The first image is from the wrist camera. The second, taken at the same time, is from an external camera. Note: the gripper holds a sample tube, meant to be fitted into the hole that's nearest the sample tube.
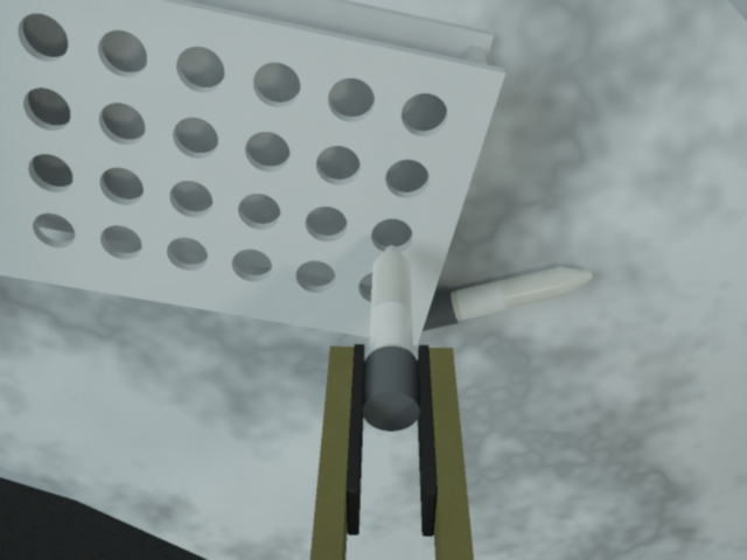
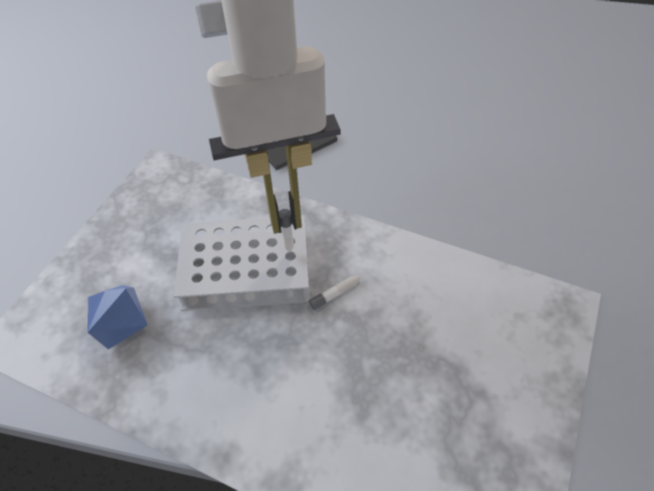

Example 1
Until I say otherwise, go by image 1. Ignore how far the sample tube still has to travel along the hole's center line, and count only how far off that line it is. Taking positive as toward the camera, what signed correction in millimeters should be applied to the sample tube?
-0.7 mm
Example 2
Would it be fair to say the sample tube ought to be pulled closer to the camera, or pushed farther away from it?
pushed
